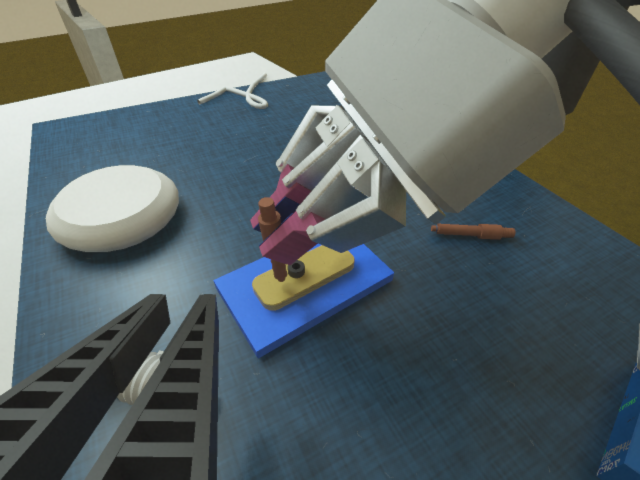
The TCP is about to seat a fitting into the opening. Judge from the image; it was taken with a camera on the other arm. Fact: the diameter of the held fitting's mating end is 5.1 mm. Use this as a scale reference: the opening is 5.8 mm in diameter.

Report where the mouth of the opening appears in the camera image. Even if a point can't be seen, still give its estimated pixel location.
[296, 266]
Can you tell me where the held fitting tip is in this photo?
[281, 279]
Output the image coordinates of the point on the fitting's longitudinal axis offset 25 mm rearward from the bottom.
[276, 254]
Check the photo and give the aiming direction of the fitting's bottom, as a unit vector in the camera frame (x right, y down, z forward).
[0.05, 0.69, 0.72]
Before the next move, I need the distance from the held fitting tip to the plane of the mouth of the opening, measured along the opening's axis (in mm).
0
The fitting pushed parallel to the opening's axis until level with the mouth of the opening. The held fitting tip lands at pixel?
[281, 279]
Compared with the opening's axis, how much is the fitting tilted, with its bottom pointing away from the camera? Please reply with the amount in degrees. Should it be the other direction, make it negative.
+1
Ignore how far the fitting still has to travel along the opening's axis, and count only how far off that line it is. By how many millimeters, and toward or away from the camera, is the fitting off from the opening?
11 mm toward the camera.
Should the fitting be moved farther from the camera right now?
Yes
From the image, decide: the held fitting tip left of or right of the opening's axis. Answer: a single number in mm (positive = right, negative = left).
-10
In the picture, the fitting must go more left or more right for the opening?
More right
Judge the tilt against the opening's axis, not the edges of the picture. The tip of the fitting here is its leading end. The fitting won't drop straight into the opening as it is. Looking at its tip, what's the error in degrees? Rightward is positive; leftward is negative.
+4°
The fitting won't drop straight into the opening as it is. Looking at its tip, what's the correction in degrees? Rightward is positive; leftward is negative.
-4°
